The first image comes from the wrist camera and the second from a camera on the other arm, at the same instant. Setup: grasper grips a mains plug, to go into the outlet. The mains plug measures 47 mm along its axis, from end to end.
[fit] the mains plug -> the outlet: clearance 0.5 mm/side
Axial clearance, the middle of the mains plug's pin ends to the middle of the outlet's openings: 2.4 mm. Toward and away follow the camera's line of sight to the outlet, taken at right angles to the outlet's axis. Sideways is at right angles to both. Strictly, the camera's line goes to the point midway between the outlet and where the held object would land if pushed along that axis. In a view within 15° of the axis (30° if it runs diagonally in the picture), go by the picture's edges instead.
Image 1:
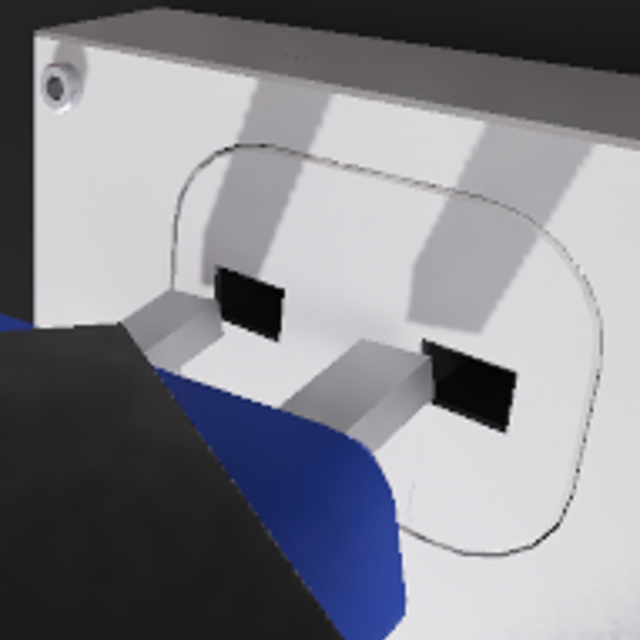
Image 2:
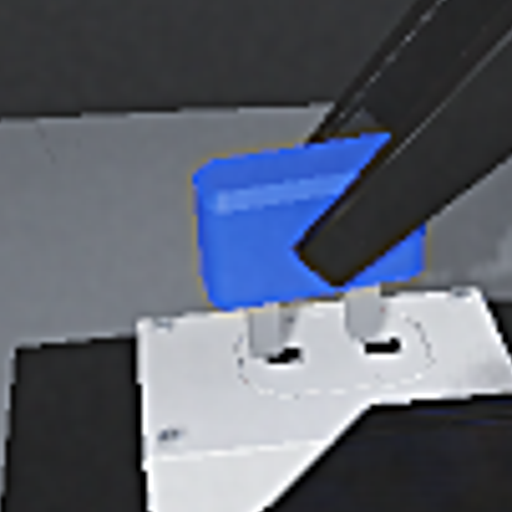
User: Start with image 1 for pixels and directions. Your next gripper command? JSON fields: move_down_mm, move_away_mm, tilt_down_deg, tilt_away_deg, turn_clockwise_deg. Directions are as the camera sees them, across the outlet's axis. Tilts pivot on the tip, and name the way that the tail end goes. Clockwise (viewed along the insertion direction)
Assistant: {"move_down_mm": 2.9, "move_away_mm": -3.1, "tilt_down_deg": -7, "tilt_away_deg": -7, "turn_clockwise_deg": 7}
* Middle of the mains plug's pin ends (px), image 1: [291, 334]
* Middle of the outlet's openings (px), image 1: [346, 340]
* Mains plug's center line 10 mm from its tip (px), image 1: [224, 385]
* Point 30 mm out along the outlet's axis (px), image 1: [126, 462]
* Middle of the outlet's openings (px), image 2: [333, 351]
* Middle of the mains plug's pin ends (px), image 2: [313, 343]
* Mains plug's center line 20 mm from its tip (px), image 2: [312, 270]
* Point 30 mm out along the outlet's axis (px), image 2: [328, 226]
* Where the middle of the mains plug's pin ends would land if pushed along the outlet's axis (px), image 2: [314, 353]
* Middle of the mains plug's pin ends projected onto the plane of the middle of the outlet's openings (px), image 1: [306, 326]
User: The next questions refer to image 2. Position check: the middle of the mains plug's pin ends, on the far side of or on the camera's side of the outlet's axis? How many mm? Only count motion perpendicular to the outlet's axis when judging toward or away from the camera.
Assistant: Camera's side, 0.6 mm
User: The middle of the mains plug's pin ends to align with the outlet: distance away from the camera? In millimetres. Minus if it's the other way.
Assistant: 0.6
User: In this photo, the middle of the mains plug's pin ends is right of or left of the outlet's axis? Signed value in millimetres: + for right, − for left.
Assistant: -4.2
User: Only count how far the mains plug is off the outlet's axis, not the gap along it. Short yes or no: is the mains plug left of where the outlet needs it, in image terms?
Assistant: Yes
